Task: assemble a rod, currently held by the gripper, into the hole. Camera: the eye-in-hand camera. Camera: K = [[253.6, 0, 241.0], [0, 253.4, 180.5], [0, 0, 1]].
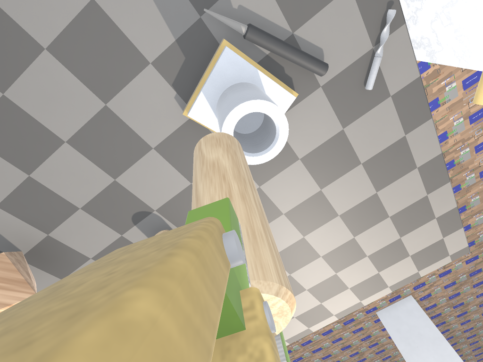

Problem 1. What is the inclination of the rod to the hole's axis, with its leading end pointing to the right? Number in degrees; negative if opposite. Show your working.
Leading end at (218, 154)
30 mm back along its center line: (222, 180)
If it were straight, that would be at (222, 180)
The difference has a component of 0.0 px to the right
At about 2.05 px/mm, that's 0.0 / 2.05 = 0.0 mm
Its tail end leans asin(0.0 / 30) = 0° that way
=> 0
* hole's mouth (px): (255, 134)
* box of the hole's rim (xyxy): [233, 112, 276, 154]
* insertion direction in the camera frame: [-0.14, -0.52, 0.84]
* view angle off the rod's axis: 26°
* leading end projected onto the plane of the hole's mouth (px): (216, 141)
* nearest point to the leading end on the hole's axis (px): (261, 146)
